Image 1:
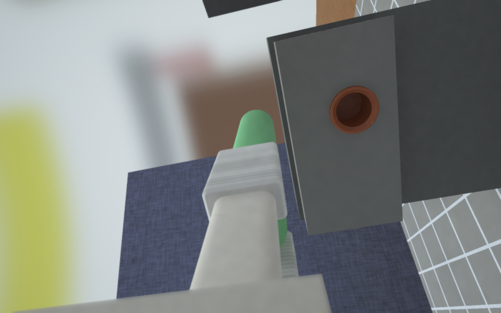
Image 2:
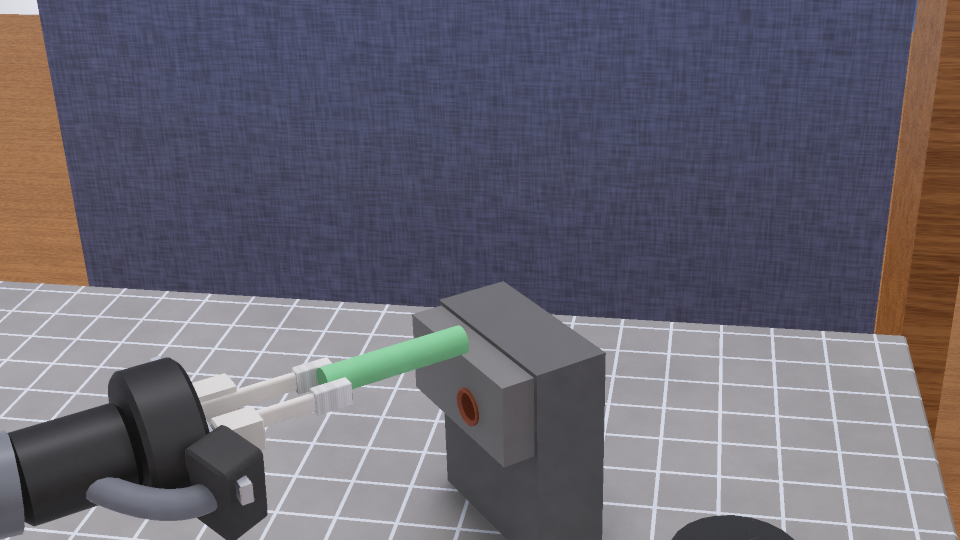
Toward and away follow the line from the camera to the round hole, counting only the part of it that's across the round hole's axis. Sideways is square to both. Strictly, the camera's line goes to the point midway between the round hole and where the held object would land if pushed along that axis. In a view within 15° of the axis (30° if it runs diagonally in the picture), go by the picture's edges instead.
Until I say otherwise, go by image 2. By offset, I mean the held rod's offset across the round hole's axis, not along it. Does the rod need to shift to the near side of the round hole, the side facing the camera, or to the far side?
far
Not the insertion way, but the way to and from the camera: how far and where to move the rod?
27 mm farther from the camera
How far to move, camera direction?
27 mm away from the camera.
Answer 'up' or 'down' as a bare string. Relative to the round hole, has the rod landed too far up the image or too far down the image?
up
